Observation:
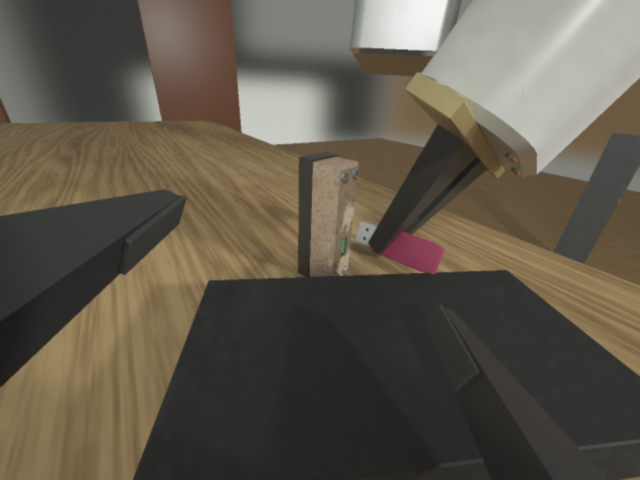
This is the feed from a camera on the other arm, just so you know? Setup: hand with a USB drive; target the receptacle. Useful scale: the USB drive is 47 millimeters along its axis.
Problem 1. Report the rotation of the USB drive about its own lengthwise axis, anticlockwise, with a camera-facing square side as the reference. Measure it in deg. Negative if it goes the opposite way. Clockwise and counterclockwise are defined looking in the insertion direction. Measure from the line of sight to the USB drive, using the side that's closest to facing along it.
+11

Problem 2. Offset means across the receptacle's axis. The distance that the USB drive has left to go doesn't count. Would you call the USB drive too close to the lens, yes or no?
Yes

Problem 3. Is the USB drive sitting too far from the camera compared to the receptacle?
No

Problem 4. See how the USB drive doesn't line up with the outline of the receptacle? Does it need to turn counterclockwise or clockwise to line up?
counterclockwise

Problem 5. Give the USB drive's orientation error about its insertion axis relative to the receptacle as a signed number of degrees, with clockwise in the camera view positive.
18°

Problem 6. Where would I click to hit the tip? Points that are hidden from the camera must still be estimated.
[359, 230]

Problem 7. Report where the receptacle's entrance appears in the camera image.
[344, 246]

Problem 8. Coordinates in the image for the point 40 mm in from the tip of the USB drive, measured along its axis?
[424, 256]

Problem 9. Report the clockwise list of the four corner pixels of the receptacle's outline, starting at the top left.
[342, 239], [347, 236], [345, 253], [340, 256]

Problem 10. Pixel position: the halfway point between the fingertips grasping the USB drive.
[380, 247]

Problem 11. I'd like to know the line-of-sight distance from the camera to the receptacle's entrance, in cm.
18.1 cm

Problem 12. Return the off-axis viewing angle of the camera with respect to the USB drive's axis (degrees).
62°

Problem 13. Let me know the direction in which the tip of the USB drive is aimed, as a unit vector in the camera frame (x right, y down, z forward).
[-0.75, -0.34, 0.57]

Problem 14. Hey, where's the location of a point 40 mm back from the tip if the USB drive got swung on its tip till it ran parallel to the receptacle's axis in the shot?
[425, 255]

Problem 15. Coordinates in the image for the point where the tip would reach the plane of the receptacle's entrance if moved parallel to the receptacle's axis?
[345, 225]
